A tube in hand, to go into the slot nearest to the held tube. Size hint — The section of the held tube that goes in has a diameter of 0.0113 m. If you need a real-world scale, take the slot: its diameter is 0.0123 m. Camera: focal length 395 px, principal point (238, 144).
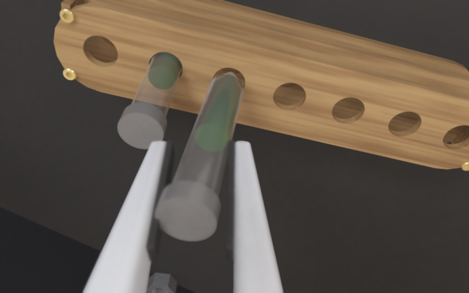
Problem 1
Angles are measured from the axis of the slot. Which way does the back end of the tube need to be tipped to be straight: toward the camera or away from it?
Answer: The back end needs to be tipped away from the camera.

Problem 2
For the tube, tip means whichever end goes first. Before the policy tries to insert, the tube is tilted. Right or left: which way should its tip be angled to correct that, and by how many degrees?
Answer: Left, 4.6 degrees

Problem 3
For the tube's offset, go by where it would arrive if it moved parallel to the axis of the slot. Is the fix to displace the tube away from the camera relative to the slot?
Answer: Yes

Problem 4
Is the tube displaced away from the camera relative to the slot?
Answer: No

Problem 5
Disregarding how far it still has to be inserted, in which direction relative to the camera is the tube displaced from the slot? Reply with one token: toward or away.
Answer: toward
